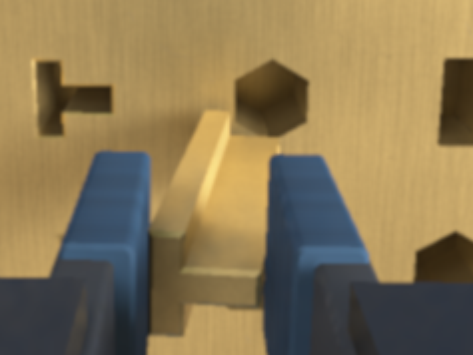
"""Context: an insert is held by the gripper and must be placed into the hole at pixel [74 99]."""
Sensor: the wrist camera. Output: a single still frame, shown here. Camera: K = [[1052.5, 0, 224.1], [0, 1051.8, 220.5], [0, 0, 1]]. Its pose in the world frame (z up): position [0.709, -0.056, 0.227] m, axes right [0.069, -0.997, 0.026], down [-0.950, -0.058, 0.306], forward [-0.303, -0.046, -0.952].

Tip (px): (242, 148)
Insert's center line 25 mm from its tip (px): (232, 183)
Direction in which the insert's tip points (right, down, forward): [0.08, -0.30, 0.95]
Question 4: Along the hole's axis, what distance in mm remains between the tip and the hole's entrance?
Hard to tell when looking along the axis: about 0 to 13 mm. A side view would help.
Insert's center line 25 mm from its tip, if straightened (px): (248, 184)
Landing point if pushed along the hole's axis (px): (241, 143)
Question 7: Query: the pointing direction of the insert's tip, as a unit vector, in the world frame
[0.01, -0.11, -0.99]
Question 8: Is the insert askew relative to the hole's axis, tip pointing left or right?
Right
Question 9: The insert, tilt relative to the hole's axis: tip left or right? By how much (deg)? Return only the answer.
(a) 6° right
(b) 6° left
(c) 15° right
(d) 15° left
a
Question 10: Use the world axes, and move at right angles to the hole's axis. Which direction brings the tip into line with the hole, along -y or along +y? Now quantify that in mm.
32 mm +y
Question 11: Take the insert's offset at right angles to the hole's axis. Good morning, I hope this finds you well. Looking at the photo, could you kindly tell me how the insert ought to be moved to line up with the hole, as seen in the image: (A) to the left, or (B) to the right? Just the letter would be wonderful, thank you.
A
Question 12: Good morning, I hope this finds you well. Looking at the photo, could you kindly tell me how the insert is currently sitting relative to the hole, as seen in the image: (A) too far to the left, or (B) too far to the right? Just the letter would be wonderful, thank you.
B
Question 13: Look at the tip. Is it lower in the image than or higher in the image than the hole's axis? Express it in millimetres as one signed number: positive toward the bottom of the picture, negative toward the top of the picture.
9
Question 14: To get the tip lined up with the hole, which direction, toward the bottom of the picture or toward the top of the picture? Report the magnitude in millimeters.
9 mm up
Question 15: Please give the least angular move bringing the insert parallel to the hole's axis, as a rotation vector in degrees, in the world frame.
[6, 0, 0]
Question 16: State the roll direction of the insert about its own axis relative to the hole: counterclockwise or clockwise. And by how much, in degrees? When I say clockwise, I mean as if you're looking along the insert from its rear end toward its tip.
1° clockwise
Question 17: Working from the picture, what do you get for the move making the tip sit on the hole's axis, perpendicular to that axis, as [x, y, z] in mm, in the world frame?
[6.4, 32.2, 0.0]
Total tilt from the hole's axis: 6°
